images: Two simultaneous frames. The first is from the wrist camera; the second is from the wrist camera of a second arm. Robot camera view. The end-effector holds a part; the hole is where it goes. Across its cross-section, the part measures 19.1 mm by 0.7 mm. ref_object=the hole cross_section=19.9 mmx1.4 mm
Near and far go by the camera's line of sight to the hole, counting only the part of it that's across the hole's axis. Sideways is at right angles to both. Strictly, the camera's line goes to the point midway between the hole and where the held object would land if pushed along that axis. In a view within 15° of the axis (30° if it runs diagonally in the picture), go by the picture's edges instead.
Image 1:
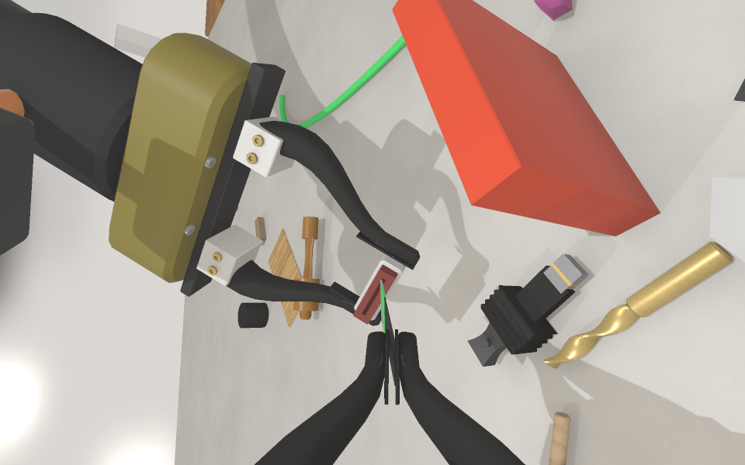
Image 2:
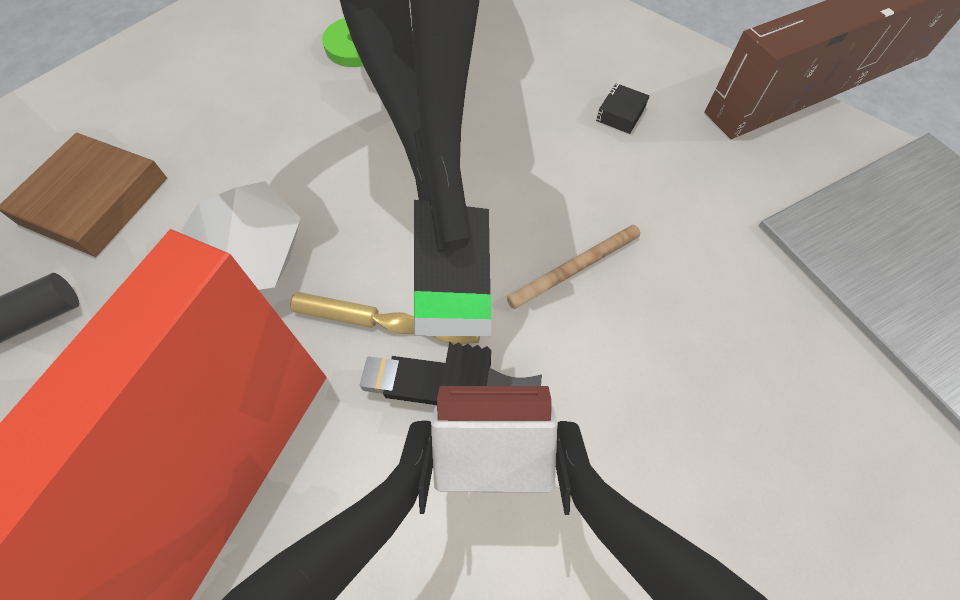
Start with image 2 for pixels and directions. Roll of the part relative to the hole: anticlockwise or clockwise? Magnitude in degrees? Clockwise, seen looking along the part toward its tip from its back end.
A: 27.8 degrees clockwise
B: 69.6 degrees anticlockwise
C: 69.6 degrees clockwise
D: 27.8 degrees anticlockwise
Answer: D

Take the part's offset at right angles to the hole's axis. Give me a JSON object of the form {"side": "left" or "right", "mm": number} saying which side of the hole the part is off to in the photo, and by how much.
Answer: {"side": "left", "mm": 9}

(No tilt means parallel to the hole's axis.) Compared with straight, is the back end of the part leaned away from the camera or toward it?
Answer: Away from the camera

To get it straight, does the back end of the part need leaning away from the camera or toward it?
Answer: Toward the camera

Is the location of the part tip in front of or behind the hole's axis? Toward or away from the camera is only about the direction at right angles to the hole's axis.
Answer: behind

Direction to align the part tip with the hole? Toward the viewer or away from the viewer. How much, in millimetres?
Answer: 4 mm toward

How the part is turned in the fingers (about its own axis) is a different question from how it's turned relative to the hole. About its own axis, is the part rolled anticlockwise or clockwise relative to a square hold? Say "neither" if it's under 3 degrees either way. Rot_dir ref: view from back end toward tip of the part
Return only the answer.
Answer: neither
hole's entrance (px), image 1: [373, 297]
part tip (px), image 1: [381, 300]
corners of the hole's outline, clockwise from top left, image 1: [382, 278], [385, 280], [364, 316], [361, 314]
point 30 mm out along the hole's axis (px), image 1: [349, 338]
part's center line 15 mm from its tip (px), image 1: [387, 328]
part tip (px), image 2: [454, 335]
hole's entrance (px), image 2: [494, 393]
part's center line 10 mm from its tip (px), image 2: [453, 292]
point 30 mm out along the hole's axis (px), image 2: [493, 268]
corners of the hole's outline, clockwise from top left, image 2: [451, 391], [536, 392], [537, 395], [450, 394]
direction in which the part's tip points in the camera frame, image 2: [0.02, 0.99, -0.12]
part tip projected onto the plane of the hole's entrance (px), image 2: [455, 386]
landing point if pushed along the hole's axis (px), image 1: [389, 285]
